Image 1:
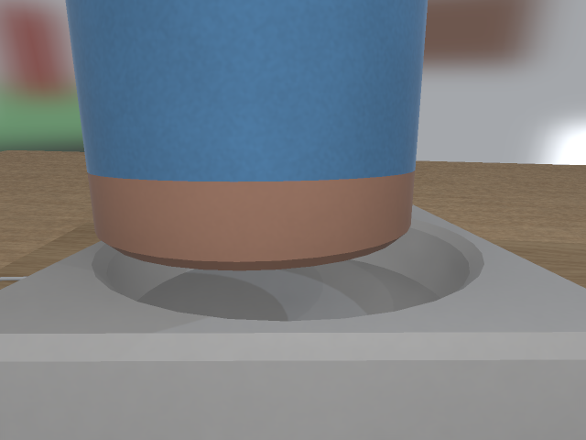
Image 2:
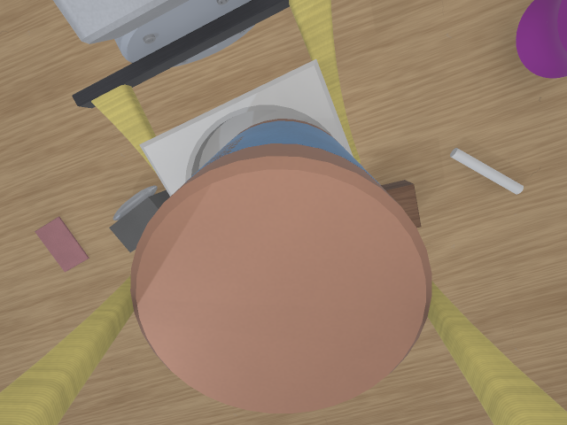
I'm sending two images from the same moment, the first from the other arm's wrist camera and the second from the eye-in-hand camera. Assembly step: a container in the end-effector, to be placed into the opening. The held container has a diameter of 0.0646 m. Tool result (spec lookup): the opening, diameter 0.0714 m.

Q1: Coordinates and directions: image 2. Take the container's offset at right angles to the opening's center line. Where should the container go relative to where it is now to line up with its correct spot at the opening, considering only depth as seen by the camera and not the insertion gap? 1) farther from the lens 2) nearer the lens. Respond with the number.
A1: 1

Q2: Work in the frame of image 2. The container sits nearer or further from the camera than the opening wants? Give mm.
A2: Nearer, 0.9 mm.

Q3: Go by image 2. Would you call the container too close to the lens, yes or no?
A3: Yes

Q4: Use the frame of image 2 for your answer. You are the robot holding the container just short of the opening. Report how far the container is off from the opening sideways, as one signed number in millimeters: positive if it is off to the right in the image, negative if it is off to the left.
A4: +7.2 mm

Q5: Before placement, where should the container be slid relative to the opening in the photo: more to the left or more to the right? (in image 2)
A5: It should be slid more to the left.
